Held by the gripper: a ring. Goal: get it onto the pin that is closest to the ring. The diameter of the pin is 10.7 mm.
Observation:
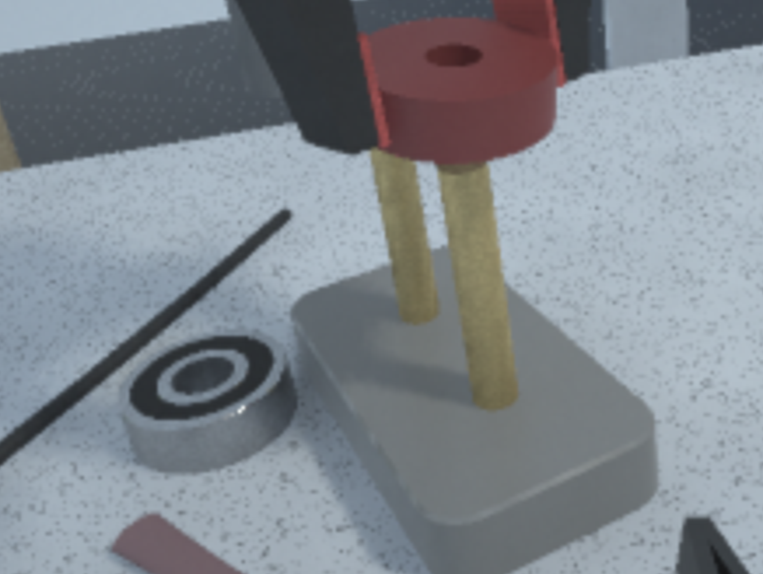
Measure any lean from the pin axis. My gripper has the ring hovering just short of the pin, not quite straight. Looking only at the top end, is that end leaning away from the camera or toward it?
Toward the camera.

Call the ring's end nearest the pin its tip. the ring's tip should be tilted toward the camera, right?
yes

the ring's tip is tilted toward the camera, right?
no

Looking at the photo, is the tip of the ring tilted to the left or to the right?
To the left.
